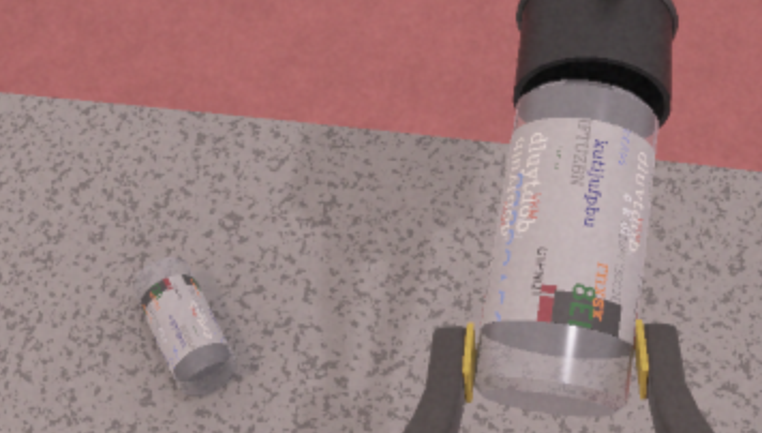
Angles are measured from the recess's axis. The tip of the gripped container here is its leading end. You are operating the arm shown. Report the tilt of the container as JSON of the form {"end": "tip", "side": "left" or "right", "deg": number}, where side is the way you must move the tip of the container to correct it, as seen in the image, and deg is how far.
{"end": "tip", "side": "left", "deg": 4}
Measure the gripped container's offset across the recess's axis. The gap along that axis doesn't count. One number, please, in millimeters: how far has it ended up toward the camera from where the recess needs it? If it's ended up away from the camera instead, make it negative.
+4 mm
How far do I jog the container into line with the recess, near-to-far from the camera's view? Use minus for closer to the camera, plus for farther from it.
+4 mm
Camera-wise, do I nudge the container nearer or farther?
farther
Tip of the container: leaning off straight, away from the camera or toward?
Toward
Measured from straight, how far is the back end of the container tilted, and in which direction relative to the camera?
8°, away from the camera
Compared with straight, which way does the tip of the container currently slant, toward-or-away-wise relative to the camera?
Toward the camera
